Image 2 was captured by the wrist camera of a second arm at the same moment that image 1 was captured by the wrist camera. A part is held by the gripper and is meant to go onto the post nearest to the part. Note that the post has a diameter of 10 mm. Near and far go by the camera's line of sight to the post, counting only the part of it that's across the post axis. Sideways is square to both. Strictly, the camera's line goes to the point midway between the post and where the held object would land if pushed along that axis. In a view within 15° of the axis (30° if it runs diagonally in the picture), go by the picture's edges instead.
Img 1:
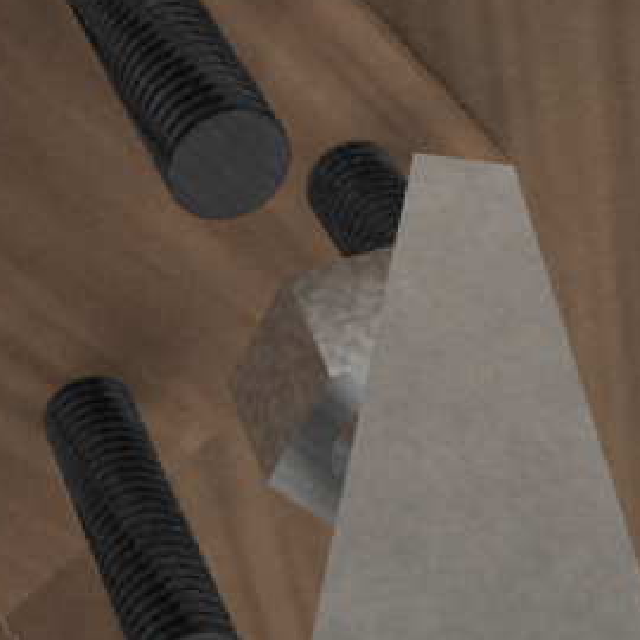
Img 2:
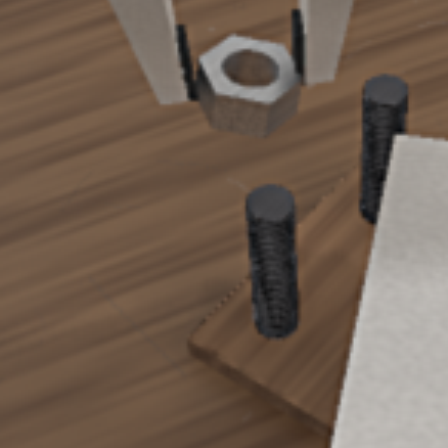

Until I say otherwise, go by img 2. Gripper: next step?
Tilt the part's rear end 9 deg left, pivoting on its leading end. Shift the part 4 mm right. Then guide it straight on.
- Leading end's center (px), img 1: [364, 336]
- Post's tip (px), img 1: [231, 168]
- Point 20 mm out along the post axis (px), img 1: [325, 326]
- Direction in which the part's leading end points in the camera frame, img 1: [-0.36, -0.70, 0.61]
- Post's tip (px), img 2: [270, 201]
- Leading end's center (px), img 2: [245, 104]
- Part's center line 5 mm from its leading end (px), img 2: [248, 83]
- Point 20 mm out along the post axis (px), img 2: [266, 126]
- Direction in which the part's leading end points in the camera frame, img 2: [-0.20, 0.69, 0.69]
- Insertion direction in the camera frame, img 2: [-0.05, 0.69, 0.73]
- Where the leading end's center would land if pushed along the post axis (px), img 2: [251, 204]
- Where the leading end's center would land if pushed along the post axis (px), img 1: [235, 126]
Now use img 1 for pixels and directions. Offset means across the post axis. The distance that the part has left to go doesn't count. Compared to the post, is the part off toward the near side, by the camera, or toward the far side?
Toward the near side, 3 mm.
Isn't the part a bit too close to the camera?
Yes
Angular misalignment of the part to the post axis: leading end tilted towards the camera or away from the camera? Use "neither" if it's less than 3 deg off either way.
Towards
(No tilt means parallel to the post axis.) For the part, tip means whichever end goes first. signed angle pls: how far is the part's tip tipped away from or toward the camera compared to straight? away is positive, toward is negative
-8°
